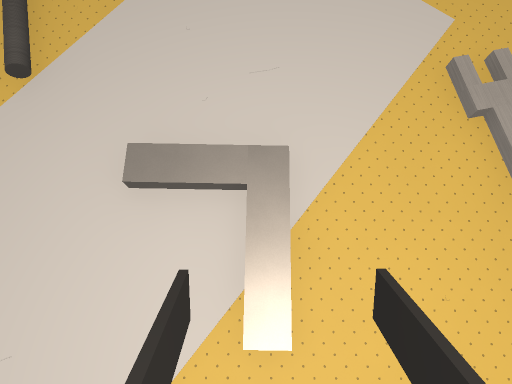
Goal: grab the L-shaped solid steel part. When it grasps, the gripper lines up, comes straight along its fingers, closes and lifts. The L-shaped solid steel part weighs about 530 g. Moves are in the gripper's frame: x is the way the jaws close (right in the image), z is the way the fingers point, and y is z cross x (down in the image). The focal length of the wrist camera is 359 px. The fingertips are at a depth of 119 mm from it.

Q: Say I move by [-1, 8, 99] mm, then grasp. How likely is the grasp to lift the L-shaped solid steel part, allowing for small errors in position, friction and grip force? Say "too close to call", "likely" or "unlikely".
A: likely

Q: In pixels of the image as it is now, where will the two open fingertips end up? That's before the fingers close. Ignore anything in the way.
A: [216, 227] and [317, 226]

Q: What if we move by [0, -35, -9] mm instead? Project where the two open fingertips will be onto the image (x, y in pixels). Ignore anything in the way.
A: [180, 197] and [391, 196]

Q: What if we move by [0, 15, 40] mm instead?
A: [206, 280] and [341, 279]

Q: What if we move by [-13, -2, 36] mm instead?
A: [174, 248] and [316, 247]

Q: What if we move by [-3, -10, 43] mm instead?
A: [198, 226] and [336, 226]

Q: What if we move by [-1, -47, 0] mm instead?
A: [179, 150] and [379, 149]

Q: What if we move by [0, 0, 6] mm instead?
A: [193, 284] and [367, 283]
